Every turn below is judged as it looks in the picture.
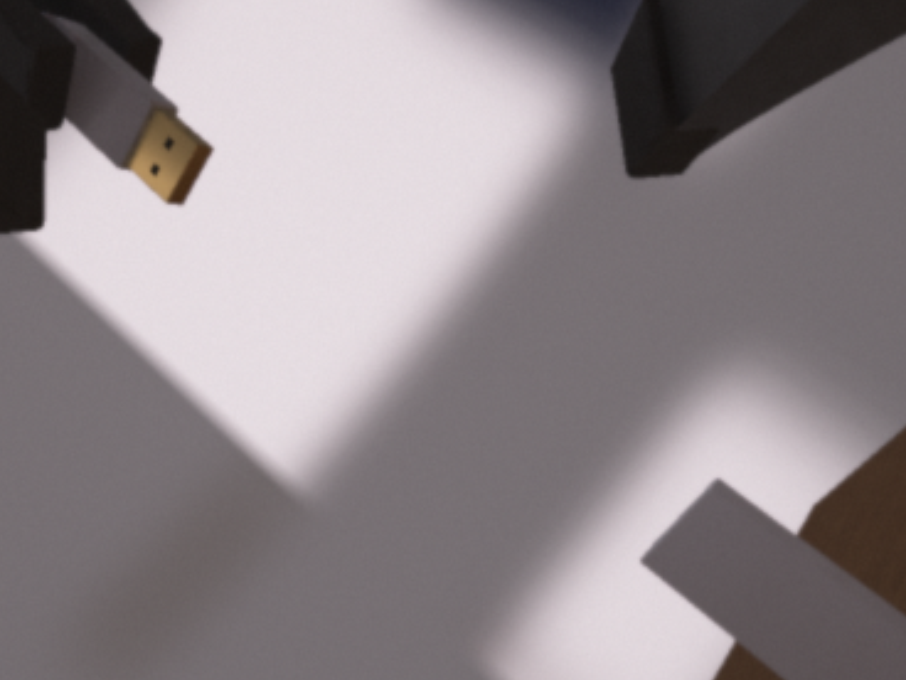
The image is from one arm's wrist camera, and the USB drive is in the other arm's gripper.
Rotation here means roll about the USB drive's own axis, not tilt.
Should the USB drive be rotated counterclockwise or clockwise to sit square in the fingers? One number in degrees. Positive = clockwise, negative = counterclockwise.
-19
